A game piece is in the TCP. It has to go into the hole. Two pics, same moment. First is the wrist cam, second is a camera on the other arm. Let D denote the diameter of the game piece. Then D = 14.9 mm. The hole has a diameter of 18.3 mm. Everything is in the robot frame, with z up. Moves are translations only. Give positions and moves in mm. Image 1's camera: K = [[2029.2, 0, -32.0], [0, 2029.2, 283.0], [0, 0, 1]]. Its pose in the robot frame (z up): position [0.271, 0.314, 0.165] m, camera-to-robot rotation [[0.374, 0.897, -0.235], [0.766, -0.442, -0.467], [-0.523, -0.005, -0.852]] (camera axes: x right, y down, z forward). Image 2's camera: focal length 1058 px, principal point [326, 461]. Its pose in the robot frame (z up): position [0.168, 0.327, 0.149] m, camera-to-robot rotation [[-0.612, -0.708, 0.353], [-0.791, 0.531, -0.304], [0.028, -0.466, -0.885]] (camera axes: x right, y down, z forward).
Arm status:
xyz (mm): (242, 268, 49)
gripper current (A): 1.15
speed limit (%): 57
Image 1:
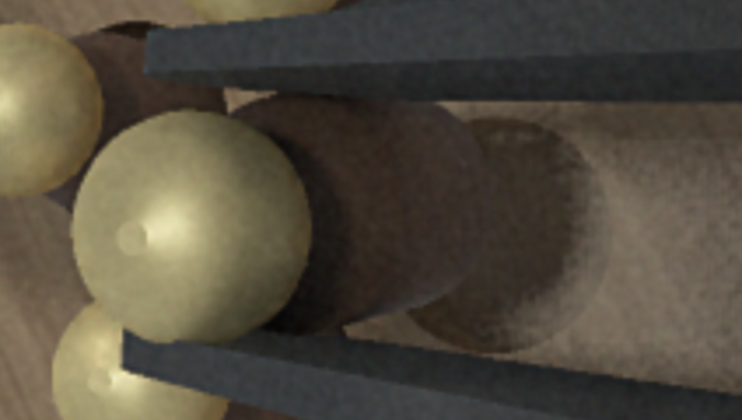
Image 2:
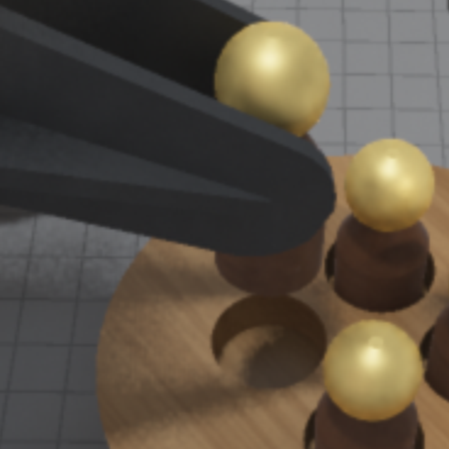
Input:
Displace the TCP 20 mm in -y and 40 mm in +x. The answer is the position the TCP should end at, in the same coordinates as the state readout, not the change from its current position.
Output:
(282, 248, 49)
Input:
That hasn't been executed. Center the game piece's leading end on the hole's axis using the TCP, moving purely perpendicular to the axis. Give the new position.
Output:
(244, 267, 49)
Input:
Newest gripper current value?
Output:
1.15 A
